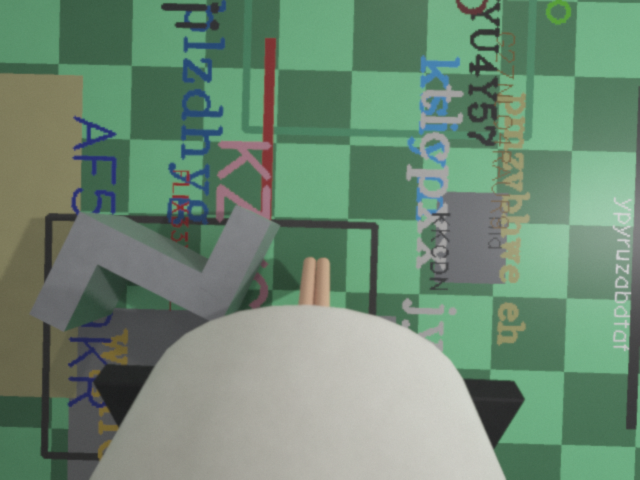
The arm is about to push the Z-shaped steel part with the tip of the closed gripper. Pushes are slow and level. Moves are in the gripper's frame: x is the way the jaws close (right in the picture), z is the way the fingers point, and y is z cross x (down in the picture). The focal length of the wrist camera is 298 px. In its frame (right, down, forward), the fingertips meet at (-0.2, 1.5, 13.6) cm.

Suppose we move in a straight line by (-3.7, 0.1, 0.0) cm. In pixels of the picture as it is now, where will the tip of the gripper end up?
(235, 272)

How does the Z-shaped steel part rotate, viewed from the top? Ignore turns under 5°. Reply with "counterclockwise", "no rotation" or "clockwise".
no rotation
